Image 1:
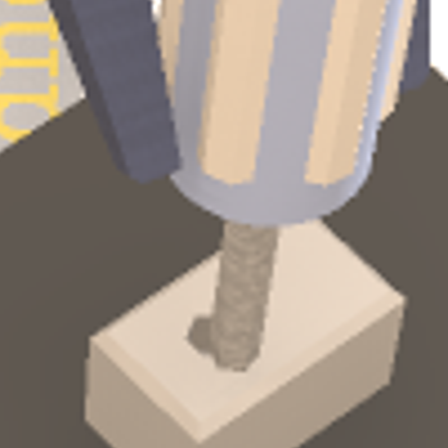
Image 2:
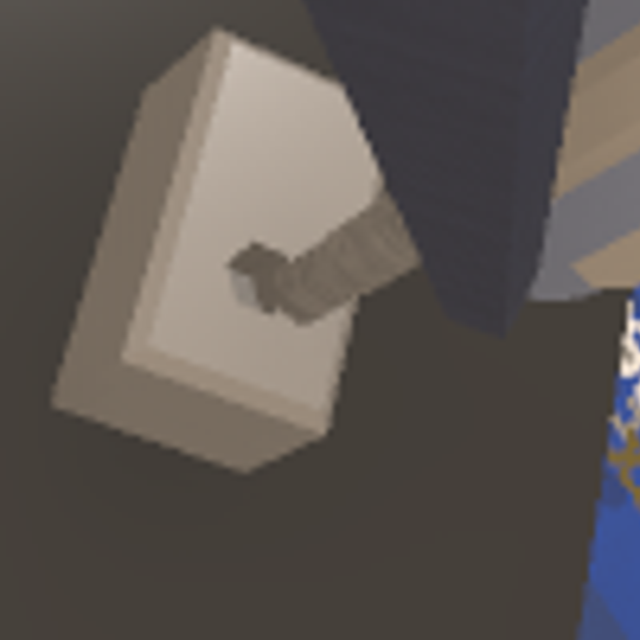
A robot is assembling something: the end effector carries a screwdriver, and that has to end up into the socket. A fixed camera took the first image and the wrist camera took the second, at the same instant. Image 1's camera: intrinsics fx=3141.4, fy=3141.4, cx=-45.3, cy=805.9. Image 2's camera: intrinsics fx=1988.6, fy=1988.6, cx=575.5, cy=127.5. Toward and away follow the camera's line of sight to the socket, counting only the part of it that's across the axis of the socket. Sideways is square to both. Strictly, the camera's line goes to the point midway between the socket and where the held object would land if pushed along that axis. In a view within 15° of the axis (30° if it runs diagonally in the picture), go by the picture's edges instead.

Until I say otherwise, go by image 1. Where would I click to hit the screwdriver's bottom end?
[233, 354]
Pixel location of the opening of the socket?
[214, 334]
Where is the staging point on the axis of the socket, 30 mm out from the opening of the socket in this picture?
[233, 168]
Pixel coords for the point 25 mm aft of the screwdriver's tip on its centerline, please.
[254, 215]
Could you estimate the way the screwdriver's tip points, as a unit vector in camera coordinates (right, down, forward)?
[-0.02, 0.48, 0.88]
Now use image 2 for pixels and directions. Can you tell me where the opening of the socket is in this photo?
[262, 278]
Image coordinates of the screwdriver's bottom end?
[299, 294]
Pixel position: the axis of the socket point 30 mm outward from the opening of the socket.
[435, 170]
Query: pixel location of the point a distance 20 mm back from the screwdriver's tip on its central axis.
[412, 223]
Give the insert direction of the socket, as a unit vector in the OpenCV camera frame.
[-0.55, 0.33, 0.77]
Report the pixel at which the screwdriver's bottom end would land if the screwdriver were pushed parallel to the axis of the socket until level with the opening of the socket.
[298, 294]
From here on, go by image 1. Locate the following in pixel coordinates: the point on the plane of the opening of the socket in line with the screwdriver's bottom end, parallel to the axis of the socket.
[232, 355]
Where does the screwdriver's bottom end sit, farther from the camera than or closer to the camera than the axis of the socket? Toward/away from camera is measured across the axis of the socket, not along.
closer
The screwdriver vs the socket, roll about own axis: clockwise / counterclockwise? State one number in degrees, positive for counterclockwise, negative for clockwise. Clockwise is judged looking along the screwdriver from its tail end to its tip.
-16.2
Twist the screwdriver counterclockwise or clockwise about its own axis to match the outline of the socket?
counterclockwise
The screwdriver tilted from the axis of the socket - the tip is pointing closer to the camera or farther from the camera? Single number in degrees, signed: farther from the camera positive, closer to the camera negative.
-0.9
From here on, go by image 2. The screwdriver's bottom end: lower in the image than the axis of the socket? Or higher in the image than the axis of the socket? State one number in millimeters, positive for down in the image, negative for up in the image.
2.9
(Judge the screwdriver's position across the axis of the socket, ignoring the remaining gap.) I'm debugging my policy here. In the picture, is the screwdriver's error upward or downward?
Downward
